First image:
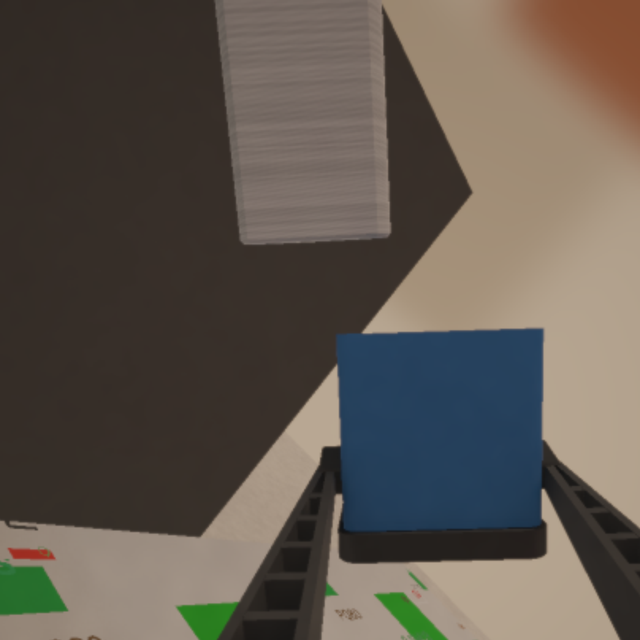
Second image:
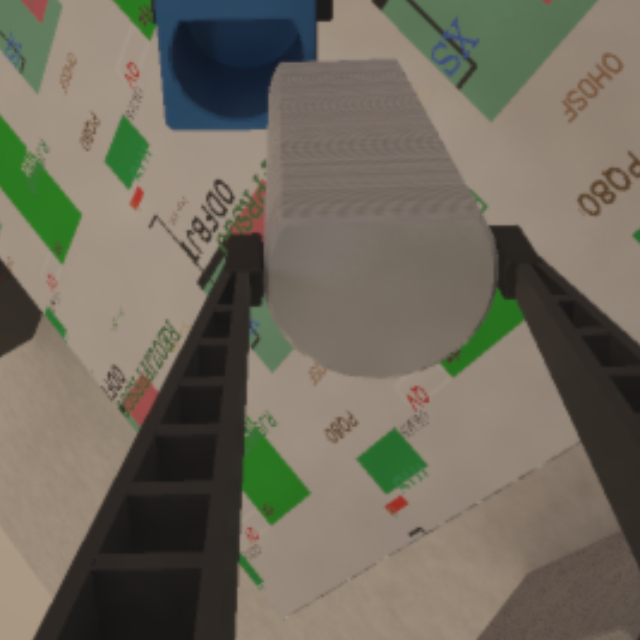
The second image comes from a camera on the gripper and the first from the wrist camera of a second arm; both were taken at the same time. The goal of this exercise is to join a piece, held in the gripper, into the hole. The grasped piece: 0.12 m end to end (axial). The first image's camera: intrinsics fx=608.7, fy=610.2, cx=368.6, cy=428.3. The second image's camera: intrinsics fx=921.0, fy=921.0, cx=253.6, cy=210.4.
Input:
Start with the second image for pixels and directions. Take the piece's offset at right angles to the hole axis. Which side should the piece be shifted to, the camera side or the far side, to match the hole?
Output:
The camera side, 2 mm.

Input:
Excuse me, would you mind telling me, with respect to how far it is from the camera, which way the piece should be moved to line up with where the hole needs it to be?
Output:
Nearer the camera

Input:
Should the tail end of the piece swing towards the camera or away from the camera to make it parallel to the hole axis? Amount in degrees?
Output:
away, 8 deg

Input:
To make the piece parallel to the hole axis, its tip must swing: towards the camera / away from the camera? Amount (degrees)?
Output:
towards, 8 deg

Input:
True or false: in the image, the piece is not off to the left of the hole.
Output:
True

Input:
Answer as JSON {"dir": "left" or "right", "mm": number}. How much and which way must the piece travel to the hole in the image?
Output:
{"dir": "left", "mm": 31}

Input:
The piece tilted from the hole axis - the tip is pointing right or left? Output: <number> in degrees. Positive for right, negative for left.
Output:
-1

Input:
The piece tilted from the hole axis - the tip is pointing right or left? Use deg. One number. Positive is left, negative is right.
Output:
1

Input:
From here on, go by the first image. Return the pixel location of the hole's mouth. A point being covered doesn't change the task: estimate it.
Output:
[431, 331]

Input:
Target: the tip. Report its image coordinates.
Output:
[316, 241]

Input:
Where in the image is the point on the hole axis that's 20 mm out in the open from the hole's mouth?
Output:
[430, 255]

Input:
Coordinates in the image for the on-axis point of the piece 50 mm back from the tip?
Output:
[301, 30]

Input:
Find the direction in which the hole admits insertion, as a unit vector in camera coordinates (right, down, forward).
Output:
[0.03, 0.99, 0.15]

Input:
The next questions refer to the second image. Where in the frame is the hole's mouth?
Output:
[237, 58]

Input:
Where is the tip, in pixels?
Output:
[338, 98]

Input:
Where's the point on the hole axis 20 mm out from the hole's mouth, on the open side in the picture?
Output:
[233, 82]

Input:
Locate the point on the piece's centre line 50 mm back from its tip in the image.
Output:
[350, 152]

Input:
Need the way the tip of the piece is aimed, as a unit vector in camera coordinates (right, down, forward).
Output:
[0.02, -0.37, 0.93]

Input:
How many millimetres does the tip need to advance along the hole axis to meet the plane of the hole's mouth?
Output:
25 mm

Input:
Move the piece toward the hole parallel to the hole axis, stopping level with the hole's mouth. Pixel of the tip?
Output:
[334, 67]

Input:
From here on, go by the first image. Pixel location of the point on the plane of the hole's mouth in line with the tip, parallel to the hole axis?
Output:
[320, 334]
